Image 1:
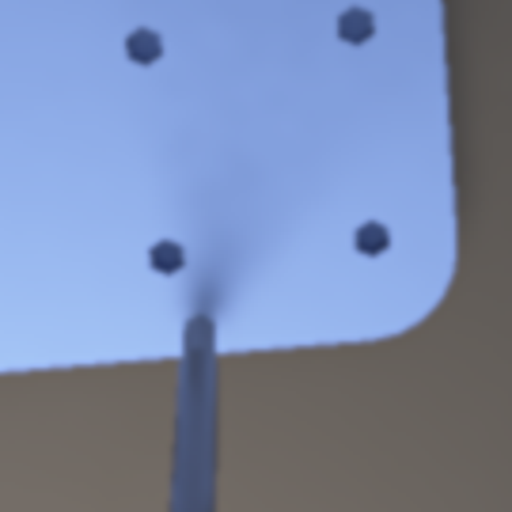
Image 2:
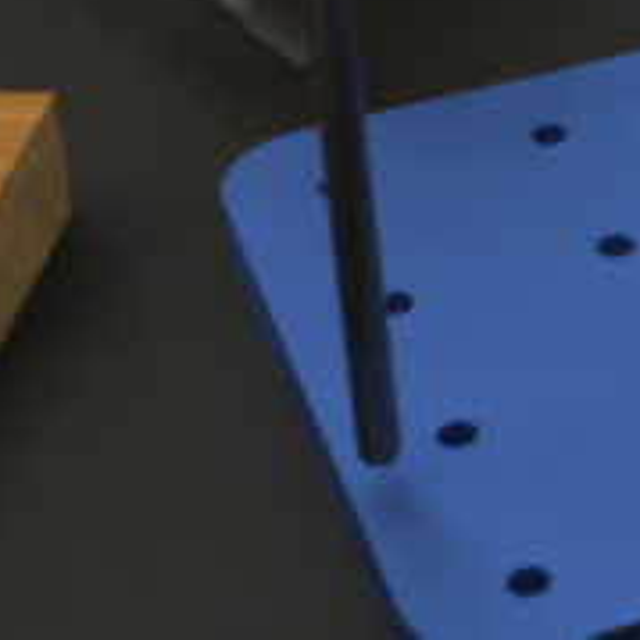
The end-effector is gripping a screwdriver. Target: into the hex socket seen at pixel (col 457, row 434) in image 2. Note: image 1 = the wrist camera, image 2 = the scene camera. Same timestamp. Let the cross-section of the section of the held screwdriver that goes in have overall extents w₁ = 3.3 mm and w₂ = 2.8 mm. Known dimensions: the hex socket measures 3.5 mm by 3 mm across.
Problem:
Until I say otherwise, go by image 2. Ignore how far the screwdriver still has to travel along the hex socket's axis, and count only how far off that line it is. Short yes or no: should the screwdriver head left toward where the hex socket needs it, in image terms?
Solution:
No

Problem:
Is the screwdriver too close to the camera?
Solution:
Yes.

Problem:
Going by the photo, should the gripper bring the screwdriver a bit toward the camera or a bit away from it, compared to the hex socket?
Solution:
A bit away from the camera, 4 mm.

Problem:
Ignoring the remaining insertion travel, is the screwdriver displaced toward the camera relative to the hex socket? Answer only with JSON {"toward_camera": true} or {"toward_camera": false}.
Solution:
{"toward_camera": true}

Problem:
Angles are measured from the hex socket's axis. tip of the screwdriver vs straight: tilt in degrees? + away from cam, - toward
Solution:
+2°

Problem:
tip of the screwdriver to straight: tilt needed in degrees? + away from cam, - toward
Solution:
-2°
